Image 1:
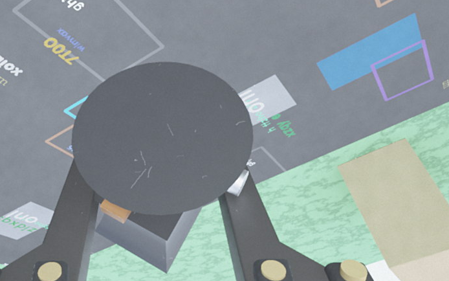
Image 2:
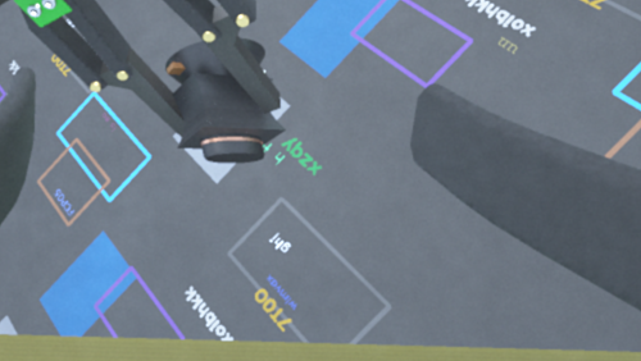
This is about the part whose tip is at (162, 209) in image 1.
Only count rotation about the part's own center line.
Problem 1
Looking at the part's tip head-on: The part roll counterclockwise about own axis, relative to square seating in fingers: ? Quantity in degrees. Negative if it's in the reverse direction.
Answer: 31
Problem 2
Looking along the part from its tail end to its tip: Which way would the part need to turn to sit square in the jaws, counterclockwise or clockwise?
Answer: counterclockwise
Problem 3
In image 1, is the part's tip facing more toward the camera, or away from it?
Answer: away
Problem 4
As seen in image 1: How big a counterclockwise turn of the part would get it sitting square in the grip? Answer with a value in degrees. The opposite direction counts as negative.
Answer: 31
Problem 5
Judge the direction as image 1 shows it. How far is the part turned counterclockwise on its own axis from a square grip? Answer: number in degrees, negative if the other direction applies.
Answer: -31
